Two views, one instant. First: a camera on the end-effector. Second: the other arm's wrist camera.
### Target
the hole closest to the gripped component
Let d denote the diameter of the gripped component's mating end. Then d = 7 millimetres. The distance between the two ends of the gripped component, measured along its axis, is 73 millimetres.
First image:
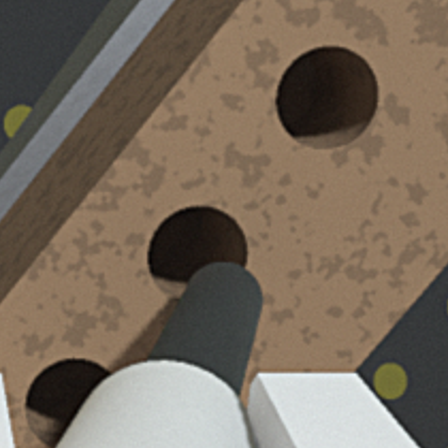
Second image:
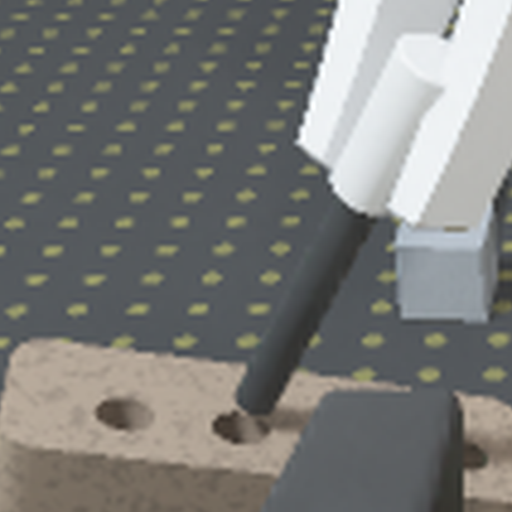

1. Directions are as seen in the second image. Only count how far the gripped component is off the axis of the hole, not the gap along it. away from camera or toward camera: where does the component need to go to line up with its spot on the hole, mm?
toward camera, 3.7 mm

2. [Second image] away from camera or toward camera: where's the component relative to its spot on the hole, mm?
away from camera, 3.7 mm

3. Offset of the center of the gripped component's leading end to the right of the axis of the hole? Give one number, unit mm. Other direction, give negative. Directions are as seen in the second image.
1.3

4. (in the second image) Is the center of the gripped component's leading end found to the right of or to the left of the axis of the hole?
right

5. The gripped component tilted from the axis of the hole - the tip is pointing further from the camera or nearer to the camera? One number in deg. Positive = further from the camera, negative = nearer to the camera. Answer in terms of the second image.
13

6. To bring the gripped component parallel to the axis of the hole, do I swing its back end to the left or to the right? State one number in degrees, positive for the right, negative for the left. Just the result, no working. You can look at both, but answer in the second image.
-11

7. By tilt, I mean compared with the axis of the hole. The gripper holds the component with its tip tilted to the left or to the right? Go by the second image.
The tip is tilted to the left.
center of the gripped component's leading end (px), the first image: [223, 299]
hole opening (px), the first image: [197, 255]
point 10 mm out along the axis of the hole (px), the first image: [222, 275]
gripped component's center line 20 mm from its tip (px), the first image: [204, 348]
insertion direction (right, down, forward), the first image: [0.00, -0.22, 0.98]
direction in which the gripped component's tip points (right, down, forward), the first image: [0.30, -0.20, 0.93]
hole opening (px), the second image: [240, 428]
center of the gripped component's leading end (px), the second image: [255, 399]
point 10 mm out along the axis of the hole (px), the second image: [251, 376]
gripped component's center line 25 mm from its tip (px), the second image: [310, 295]
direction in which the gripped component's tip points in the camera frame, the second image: [-0.45, 0.67, 0.59]
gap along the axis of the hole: 3.4 mm
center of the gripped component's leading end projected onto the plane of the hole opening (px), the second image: [251, 417]
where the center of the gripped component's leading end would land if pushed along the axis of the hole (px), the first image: [214, 292]
